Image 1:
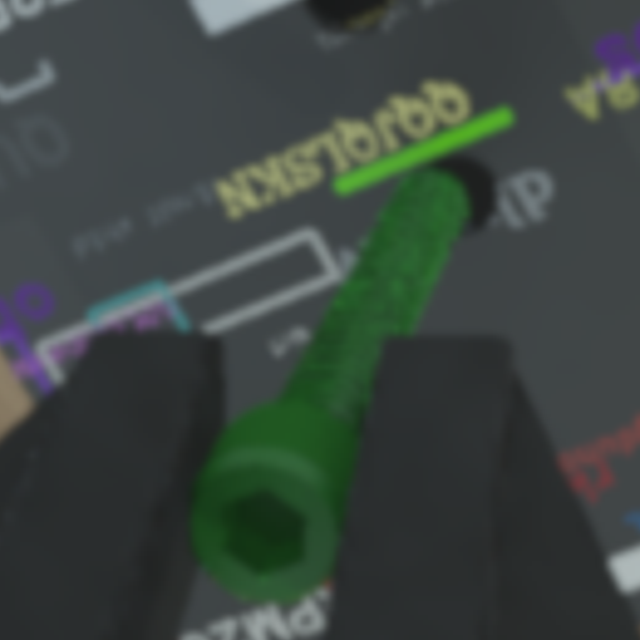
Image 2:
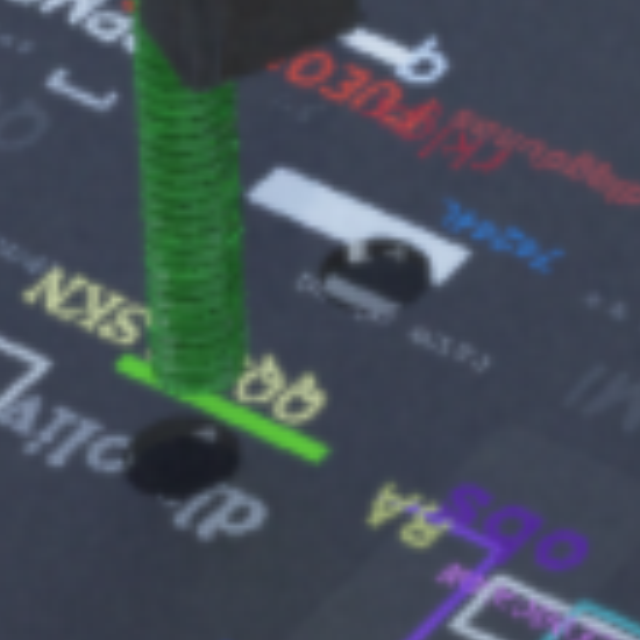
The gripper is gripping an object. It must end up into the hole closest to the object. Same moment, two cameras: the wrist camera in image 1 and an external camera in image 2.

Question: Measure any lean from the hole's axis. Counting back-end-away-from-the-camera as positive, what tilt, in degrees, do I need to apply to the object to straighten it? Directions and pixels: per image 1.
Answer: 4 degrees

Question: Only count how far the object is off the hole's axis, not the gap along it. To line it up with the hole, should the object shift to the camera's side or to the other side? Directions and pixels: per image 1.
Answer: the other side

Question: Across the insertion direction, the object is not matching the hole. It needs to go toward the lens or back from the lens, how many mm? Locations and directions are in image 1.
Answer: Back from the lens, 2 mm.

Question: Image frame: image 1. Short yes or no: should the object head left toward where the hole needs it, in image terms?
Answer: No

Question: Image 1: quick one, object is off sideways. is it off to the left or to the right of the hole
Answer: to the left

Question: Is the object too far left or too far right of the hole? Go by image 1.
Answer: left

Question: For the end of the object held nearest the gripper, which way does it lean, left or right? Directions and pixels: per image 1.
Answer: left

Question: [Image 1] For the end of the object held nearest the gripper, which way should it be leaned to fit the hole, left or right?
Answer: right
